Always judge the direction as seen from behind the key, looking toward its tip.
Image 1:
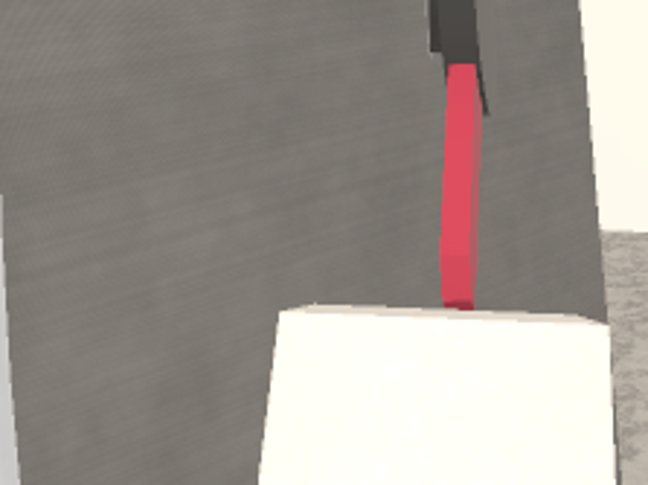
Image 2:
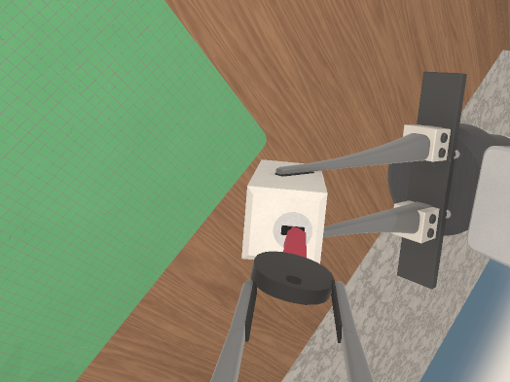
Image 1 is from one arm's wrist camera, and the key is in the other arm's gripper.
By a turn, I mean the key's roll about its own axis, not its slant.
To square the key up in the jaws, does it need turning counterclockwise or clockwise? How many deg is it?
Counterclockwise, 14 degrees
